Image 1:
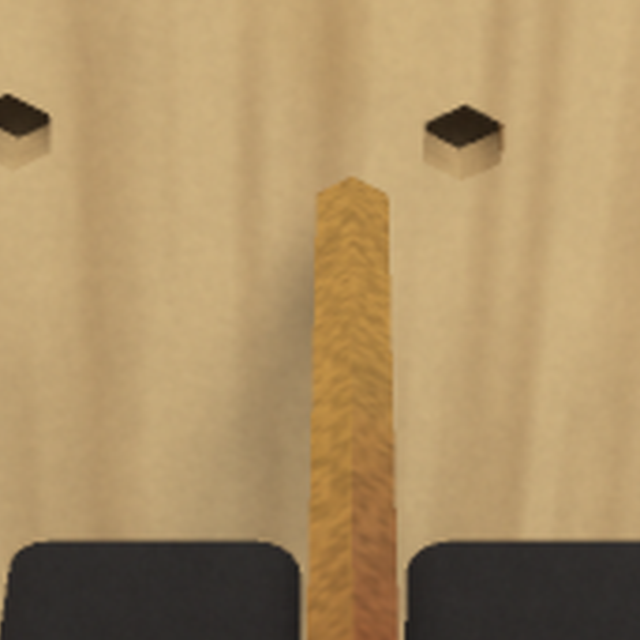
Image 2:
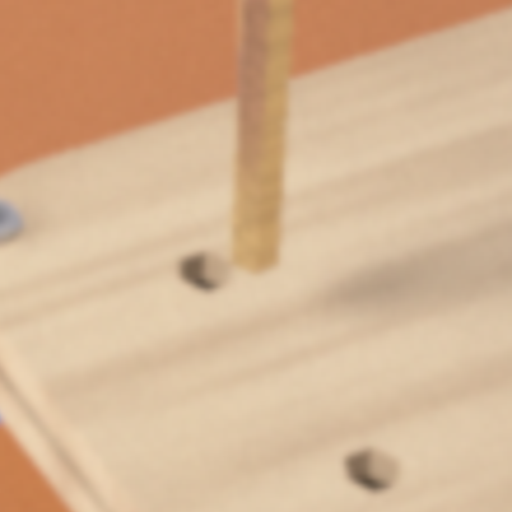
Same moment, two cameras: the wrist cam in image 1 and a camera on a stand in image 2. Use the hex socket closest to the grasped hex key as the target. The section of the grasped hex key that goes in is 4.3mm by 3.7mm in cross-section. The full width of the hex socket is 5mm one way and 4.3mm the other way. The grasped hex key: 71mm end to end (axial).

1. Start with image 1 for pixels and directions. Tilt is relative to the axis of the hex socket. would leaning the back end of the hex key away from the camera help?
yes
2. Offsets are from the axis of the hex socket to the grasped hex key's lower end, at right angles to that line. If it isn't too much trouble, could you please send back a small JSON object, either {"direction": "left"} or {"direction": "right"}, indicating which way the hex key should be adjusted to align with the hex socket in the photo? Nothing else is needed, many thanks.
{"direction": "right"}
